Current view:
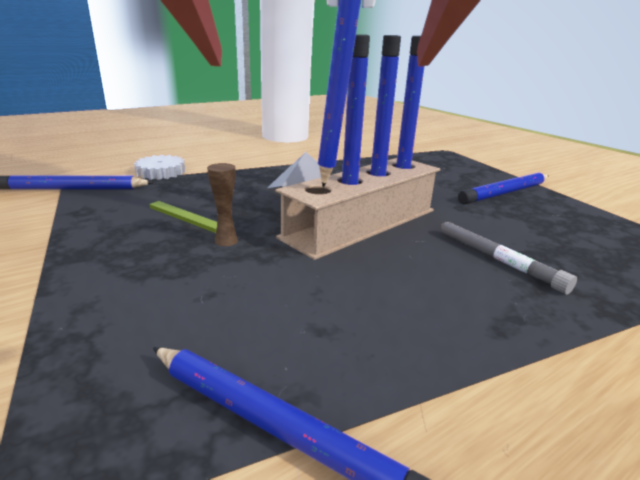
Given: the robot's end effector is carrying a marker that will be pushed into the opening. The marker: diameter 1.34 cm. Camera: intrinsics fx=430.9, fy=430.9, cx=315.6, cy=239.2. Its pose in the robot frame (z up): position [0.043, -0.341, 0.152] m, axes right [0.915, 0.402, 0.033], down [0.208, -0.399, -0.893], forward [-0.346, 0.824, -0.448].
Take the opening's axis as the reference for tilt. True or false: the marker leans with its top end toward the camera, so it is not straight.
True

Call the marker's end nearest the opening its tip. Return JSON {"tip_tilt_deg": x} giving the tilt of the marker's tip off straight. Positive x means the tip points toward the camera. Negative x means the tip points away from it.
{"tip_tilt_deg": -5}

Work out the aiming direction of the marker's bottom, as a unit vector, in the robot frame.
[-0.11, 0.04, -0.99]

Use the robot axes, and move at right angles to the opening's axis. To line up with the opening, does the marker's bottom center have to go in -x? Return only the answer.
yes

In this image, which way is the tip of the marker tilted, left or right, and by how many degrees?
Left, 5 degrees

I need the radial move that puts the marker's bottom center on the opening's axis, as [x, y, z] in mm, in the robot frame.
[-3.5, -1.6, 0.0]
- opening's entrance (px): x=318, y=189
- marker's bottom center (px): x=323, y=187
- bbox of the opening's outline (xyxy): [305, 185, 331, 194]
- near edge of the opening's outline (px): x=317, y=194
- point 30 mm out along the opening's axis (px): x=319, y=150
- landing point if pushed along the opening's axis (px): x=323, y=189
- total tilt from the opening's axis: 7 degrees
